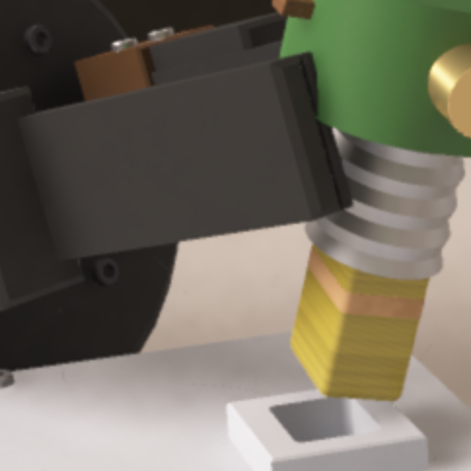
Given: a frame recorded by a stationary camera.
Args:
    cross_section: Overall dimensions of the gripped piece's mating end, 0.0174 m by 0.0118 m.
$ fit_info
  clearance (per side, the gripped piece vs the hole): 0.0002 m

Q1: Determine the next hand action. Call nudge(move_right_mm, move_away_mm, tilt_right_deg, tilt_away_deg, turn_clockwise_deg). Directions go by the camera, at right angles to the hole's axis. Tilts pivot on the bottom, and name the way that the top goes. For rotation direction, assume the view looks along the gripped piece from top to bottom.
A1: nudge(-3.2, -3.9, -16, 6, 3)

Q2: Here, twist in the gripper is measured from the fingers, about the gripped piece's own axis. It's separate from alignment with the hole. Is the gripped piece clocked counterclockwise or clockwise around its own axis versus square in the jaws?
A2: Clockwise

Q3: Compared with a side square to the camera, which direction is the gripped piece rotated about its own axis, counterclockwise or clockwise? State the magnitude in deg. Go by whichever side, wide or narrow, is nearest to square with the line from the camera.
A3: Counterclockwise, 22°

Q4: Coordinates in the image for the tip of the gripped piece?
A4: (344, 373)

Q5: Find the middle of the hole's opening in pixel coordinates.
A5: (323, 418)

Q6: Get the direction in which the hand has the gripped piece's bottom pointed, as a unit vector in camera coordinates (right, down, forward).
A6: [-0.23, 0.92, 0.32]

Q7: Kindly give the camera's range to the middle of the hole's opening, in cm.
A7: 36.3 cm

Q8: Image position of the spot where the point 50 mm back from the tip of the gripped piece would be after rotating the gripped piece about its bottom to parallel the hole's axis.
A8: (317, 18)

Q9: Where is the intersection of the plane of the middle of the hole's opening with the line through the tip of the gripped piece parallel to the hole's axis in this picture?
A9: (346, 407)

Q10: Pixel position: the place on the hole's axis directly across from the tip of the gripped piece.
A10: (321, 384)
